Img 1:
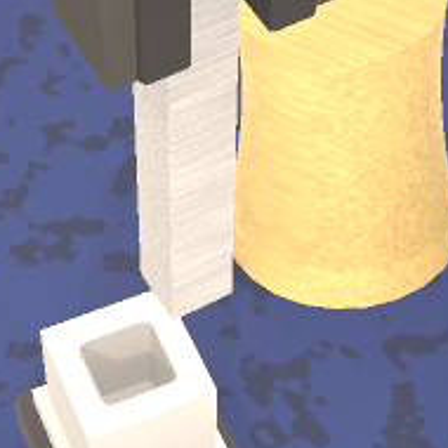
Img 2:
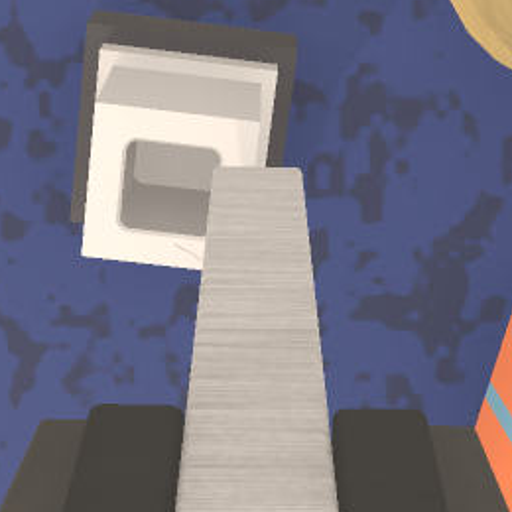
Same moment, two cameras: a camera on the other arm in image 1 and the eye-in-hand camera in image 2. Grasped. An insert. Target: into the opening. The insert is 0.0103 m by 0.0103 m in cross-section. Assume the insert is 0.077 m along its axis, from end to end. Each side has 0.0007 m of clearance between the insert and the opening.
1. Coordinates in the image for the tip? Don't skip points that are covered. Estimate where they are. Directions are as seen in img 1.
(186, 283)
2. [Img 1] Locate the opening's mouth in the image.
(127, 360)
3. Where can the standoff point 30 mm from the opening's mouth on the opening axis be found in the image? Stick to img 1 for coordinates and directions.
(121, 244)
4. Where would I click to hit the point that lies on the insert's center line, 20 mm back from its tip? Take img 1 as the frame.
(185, 200)
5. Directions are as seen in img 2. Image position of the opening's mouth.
(169, 190)
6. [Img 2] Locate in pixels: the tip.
(256, 207)
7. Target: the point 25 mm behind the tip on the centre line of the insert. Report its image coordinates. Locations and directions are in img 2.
(256, 289)
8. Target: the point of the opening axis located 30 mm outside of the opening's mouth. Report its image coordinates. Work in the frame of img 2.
(147, 285)
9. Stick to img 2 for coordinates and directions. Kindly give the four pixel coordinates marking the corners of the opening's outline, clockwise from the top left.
(127, 140), (221, 151), (210, 239), (118, 228)
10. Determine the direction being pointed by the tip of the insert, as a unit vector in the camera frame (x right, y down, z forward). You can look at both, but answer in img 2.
[-0.01, -0.27, 0.96]
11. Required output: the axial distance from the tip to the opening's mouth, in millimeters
10.5 mm
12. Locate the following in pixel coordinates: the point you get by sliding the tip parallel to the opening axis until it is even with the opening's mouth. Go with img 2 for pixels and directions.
(257, 179)
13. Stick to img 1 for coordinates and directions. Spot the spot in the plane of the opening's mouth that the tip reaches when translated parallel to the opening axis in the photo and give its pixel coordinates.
(186, 321)
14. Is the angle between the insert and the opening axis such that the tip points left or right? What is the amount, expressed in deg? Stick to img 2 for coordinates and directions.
0 degrees
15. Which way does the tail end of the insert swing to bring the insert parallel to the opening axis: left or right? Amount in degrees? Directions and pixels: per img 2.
0 degrees
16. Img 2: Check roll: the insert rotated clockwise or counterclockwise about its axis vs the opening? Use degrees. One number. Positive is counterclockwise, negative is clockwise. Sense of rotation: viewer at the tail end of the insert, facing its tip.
6
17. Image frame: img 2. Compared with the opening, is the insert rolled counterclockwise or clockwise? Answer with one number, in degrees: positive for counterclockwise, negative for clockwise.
6
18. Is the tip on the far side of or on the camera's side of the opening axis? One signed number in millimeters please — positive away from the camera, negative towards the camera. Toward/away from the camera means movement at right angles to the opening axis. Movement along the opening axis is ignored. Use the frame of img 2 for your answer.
-2.9
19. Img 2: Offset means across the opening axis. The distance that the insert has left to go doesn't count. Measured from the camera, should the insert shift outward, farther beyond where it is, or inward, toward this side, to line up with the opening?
Outward
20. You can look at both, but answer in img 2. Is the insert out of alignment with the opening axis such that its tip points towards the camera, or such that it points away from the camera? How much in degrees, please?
Away, 1 degree
